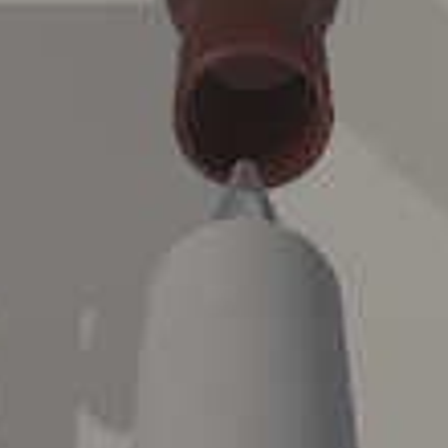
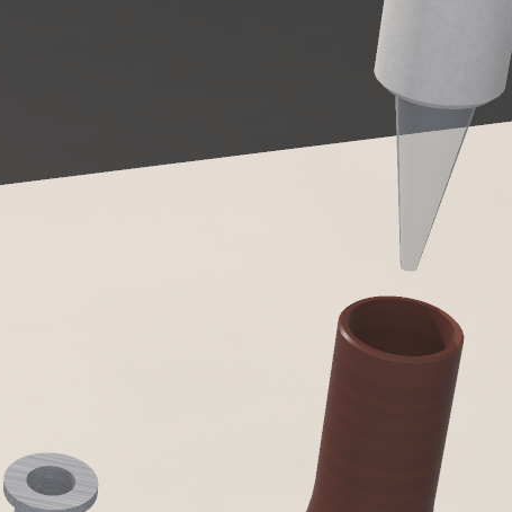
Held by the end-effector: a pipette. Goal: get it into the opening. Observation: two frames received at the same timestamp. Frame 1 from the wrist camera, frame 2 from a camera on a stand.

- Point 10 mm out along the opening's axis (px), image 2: (410, 266)
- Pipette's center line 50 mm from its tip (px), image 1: (243, 439)
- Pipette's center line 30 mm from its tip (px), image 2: (440, 72)
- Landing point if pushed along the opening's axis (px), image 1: (245, 130)
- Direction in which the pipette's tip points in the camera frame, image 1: [0.00, -0.29, 0.96]

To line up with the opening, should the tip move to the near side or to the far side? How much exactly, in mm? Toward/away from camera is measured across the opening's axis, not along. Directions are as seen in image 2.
Far side, 1.6 mm

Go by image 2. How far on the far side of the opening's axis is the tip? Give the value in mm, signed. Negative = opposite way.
-1.6
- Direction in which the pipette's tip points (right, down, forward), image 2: [-0.03, 0.87, 0.49]
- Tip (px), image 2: (408, 267)
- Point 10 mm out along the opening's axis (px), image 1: (253, 155)
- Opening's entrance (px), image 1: (252, 118)
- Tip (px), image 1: (245, 170)
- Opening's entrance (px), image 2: (401, 326)

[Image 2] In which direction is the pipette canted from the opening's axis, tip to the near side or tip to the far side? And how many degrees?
0 degrees
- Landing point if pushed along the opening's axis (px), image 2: (398, 332)
